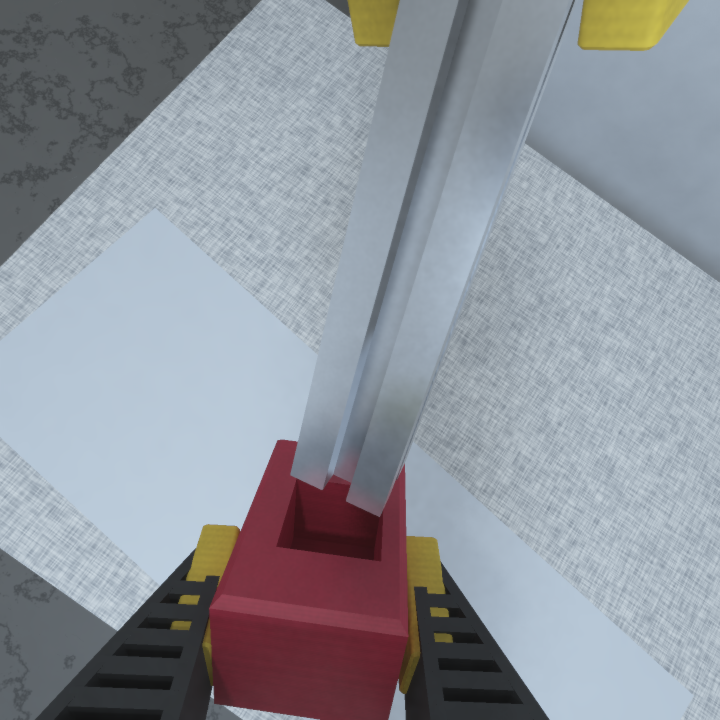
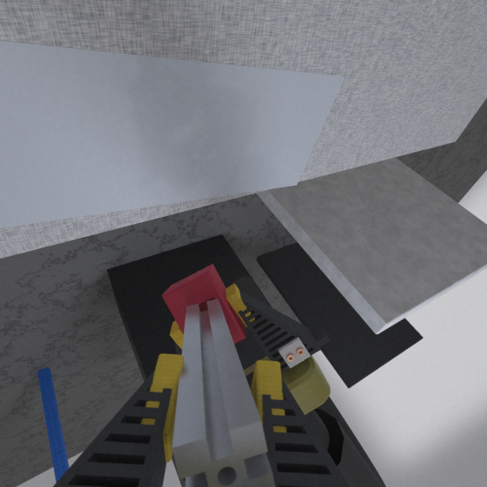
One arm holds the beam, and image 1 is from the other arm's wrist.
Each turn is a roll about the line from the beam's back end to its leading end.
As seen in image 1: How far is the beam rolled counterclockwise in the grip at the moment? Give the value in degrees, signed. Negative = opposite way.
+17
